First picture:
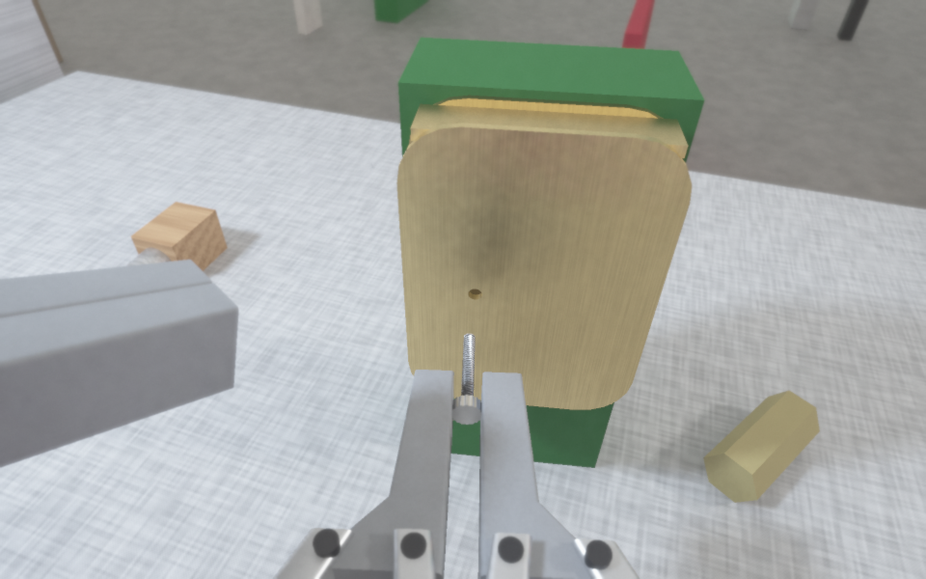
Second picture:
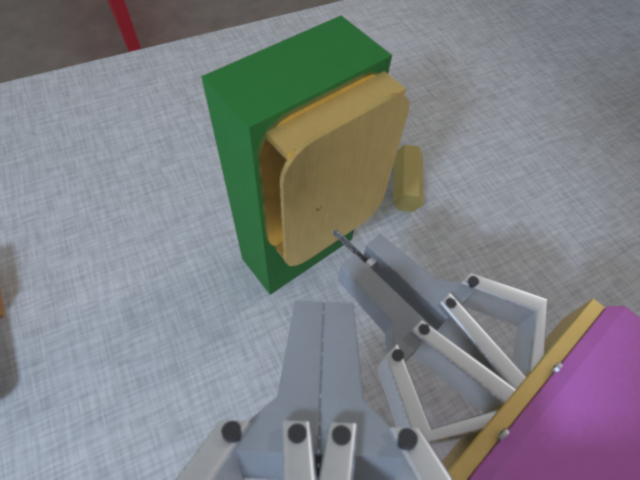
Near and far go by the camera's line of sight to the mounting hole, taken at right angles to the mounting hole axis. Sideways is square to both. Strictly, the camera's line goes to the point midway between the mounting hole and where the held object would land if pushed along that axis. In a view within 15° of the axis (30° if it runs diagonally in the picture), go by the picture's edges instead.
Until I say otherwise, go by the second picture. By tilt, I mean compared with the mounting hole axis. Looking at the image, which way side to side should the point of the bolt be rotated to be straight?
Right
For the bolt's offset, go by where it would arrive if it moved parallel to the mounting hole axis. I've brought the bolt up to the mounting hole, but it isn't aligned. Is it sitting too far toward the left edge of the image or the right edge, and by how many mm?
The left edge, 2 mm
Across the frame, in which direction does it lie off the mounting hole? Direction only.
left
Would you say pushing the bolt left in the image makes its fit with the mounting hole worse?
Yes
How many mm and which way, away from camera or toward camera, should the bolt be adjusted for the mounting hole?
4 mm toward the camera.
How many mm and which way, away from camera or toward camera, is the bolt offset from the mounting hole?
4 mm away from the camera.
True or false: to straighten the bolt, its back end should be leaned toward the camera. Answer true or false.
true
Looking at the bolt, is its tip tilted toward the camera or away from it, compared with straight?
toward
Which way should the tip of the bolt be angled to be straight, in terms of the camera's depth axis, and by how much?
Away from the camera, 2°
